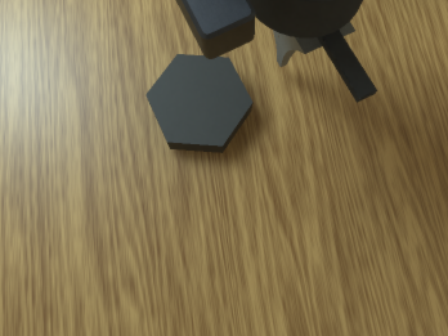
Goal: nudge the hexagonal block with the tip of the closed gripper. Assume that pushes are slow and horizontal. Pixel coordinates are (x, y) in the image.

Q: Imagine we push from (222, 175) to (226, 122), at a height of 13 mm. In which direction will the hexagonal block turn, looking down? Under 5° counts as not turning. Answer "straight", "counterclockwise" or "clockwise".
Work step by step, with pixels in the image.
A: In the image, it goes mostly up.
The center of mass is at (199, 102).
The push's line passes right of the center of mass.
Pushing up, right of the center of mass, turns it counterclockwise.
Answer: counterclockwise
